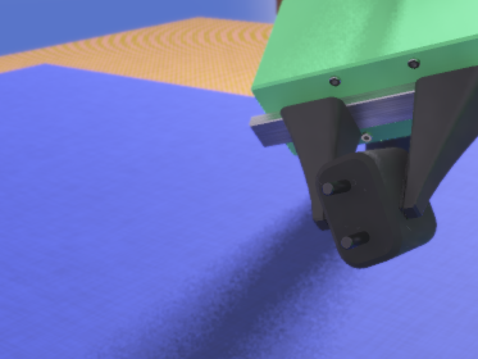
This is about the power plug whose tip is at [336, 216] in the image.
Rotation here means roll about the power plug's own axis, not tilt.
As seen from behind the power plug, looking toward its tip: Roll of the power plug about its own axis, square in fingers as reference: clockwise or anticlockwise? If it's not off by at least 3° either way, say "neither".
clockwise

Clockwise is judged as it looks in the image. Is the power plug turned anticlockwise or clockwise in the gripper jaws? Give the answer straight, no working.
anticlockwise

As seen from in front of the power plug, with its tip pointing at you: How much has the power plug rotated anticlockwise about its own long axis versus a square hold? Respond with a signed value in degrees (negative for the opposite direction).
11.1
